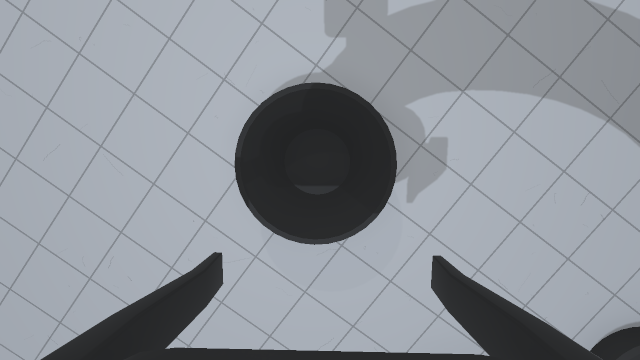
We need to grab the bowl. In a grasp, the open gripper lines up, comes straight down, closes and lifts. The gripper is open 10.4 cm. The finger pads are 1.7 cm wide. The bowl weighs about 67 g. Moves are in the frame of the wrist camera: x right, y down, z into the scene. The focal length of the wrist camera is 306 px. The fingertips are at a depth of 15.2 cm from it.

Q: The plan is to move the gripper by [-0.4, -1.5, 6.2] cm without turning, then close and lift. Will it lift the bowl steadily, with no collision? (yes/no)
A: no
